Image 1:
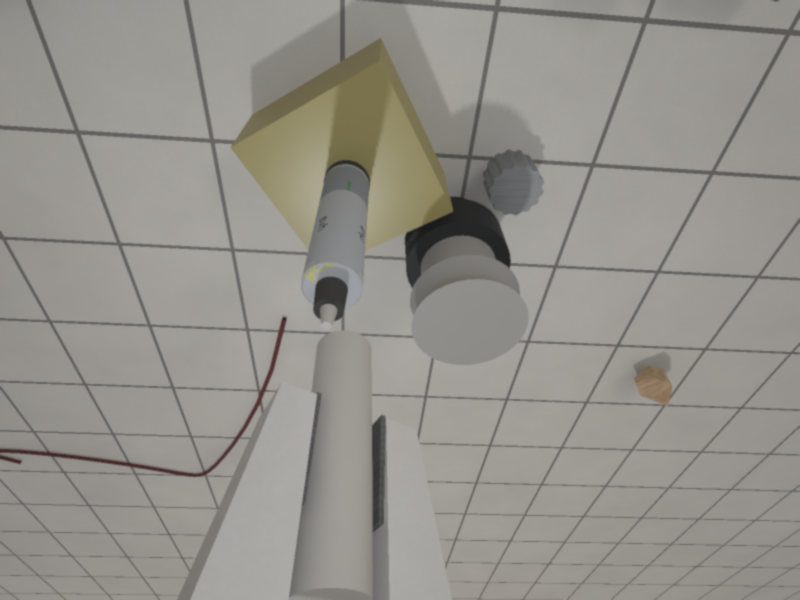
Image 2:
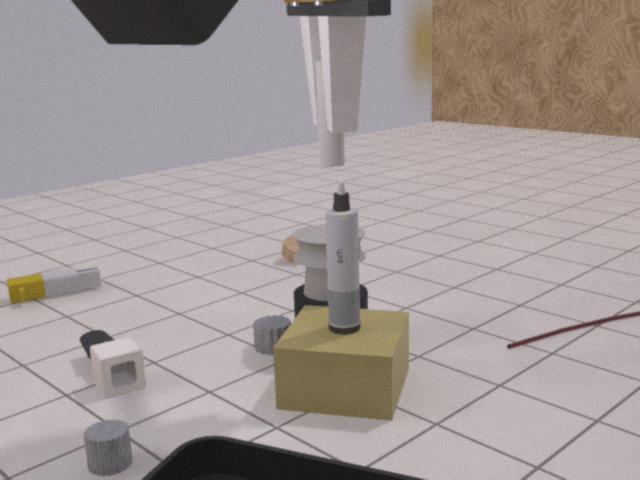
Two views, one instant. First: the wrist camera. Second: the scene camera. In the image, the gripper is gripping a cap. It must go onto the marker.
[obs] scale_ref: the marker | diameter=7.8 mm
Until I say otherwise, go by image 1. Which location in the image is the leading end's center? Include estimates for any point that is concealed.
[344, 349]
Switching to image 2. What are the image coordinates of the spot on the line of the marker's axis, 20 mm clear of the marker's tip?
[339, 137]
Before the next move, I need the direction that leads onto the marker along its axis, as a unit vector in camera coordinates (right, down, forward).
[0.03, 0.96, 0.28]
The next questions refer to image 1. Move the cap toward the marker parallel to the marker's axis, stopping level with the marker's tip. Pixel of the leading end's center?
[346, 324]
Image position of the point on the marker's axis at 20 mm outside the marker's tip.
[315, 399]
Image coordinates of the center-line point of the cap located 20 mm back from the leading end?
[339, 433]
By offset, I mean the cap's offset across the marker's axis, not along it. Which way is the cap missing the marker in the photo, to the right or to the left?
It's missing it to the right.
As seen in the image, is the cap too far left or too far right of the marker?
Too far right
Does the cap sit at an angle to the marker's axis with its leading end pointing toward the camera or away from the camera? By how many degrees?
1° toward
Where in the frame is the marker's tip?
[326, 325]
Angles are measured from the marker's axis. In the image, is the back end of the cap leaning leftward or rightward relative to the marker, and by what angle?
Rightward, 2°
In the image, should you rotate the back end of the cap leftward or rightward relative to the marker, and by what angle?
Leftward, 2°
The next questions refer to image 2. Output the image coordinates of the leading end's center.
[332, 165]
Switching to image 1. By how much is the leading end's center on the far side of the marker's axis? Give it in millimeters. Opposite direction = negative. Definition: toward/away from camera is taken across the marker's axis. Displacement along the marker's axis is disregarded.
-1.1
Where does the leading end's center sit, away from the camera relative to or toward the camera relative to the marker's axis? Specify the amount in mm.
1.1 mm toward
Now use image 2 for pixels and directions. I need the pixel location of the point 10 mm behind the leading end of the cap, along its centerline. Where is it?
[331, 142]
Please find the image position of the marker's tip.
[341, 182]
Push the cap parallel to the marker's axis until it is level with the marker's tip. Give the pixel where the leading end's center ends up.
[332, 181]
